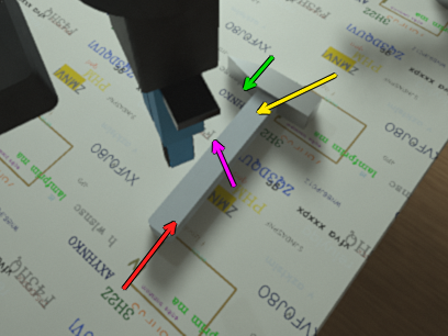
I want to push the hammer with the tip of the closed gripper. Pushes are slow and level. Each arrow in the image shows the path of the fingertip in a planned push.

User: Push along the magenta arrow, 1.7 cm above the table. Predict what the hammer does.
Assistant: It slides, and turns clockwise by about 20° (seen from above).
